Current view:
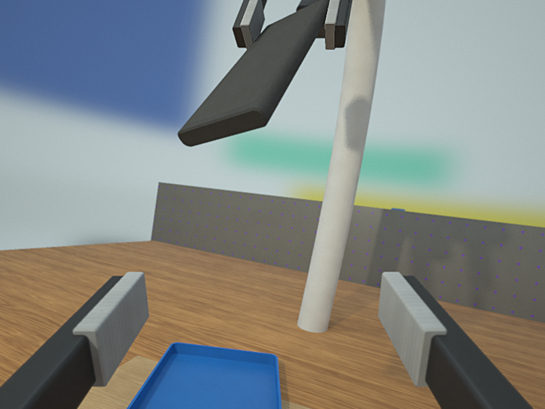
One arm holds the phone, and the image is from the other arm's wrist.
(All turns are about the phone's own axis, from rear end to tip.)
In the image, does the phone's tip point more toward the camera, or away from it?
Toward
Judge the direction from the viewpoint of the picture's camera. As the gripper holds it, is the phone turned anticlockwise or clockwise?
Anticlockwise
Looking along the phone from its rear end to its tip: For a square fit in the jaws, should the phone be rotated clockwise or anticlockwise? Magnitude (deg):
Anticlockwise, 22 degrees
